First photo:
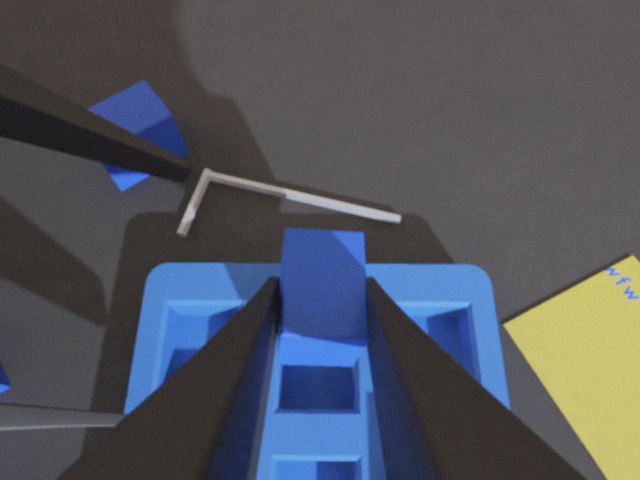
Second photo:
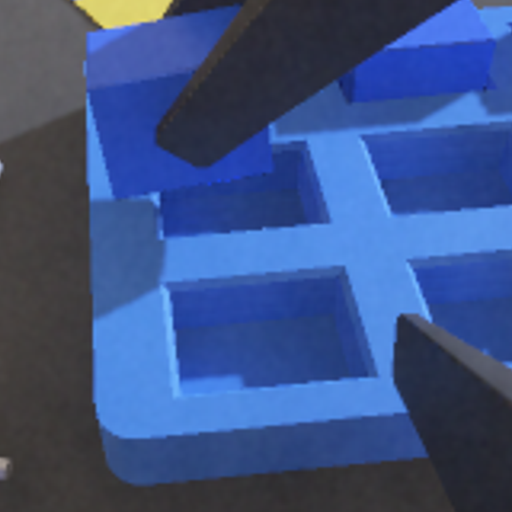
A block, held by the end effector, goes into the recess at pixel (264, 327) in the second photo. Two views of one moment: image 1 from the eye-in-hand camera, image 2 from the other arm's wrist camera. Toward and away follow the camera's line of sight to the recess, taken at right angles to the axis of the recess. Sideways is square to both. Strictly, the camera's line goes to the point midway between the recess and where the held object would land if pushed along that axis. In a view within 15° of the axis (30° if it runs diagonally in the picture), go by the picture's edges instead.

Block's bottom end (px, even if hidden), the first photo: [314, 315]
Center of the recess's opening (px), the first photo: [197, 353]
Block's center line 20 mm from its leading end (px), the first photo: [323, 284]
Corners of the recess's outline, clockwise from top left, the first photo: [167, 304], [239, 304], [230, 408], [152, 407]
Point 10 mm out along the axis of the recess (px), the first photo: [189, 346]
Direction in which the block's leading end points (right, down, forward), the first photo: [-0.12, 0.50, 0.86]
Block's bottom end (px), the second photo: [188, 156]
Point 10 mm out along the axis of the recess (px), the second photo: [266, 288]
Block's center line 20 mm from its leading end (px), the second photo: [171, 57]
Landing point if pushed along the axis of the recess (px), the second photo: [190, 194]
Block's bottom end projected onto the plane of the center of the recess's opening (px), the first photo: [315, 324]
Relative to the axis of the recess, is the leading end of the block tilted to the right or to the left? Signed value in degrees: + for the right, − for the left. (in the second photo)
6
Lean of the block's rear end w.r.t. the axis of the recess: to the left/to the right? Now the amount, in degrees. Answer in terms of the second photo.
Left, 6°
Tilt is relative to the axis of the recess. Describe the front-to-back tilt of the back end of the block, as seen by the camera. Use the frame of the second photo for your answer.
Leaning away from the camera
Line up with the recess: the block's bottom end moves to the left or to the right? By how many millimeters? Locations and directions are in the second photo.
Right, 12.9 mm
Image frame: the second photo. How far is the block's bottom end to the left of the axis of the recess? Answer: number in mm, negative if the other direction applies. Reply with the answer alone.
12.9
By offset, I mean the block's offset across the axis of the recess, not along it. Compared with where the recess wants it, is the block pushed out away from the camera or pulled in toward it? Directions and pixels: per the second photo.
Pushed out
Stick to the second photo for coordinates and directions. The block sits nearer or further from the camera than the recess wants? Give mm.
Further, 32.1 mm.
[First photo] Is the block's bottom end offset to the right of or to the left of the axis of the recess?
Right
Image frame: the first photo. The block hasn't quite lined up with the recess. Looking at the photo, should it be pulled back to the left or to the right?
It should be pulled back to the left.
